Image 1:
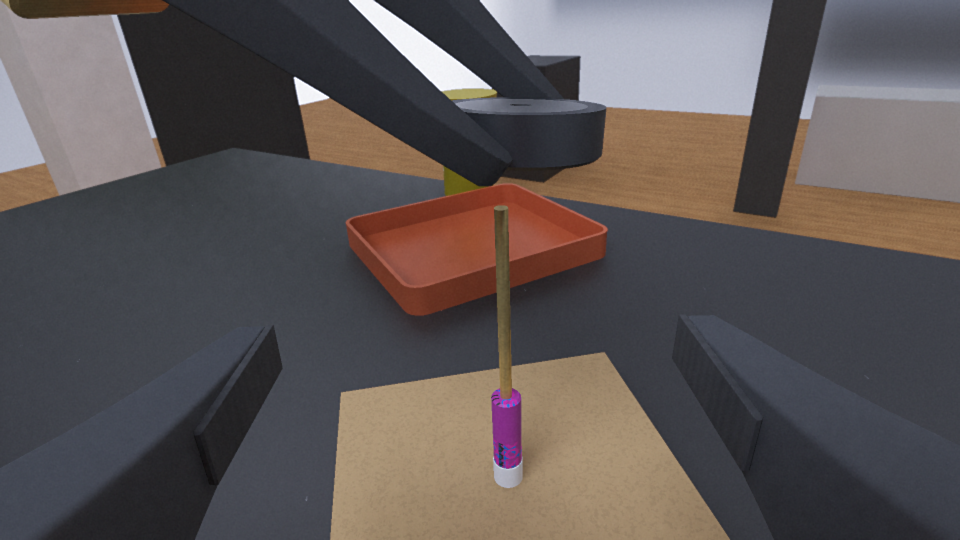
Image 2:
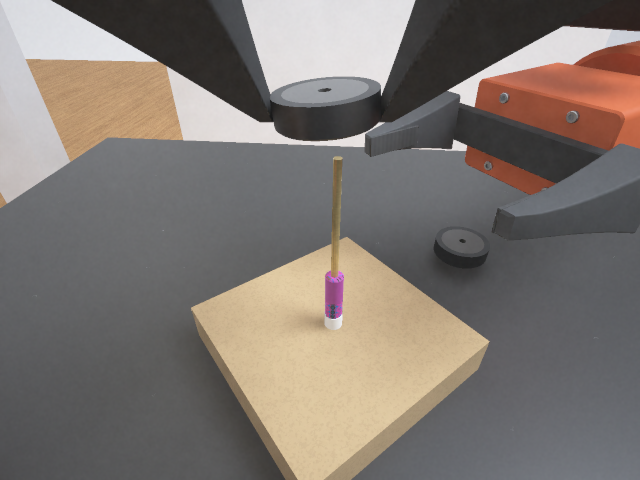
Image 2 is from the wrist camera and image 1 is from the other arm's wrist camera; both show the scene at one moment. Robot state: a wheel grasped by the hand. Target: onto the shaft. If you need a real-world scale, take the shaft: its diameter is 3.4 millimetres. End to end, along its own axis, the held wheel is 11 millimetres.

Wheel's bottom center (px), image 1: x=519, y=153
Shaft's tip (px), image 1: x=501, y=207
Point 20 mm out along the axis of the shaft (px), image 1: x=498, y=123
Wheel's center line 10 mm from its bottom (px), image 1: x=520, y=109
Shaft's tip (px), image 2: x=337, y=158
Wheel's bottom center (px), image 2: x=327, y=122
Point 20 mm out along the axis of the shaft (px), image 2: x=339, y=102
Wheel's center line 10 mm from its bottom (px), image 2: x=324, y=92
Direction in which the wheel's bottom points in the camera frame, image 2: [0.09, 0.80, 0.59]
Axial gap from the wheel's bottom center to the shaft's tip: 12.3 mm
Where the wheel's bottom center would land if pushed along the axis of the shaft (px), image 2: x=327, y=154
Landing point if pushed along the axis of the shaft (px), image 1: x=519, y=203
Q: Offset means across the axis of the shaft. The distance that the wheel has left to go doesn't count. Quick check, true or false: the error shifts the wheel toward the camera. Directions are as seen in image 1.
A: False
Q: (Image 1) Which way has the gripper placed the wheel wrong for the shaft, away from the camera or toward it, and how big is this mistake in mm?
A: Away from the camera, 2.4 mm.
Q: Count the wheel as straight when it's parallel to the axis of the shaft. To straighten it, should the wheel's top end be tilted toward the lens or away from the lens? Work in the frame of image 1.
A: Toward the lens, 5 degrees.
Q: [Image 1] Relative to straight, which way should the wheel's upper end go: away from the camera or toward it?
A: Its upper end should go toward the camera.
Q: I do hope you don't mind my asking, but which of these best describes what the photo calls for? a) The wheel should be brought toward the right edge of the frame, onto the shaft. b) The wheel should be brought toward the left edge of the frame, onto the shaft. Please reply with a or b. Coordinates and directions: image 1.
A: b
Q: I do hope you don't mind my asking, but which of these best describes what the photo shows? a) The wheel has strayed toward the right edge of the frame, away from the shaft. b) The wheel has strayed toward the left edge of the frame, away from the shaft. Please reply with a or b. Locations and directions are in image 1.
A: a
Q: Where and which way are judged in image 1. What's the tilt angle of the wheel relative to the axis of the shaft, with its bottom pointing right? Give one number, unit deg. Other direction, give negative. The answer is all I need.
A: -3
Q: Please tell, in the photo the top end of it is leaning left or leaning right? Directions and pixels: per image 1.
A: right
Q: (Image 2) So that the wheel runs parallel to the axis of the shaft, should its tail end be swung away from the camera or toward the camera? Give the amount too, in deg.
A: 0°
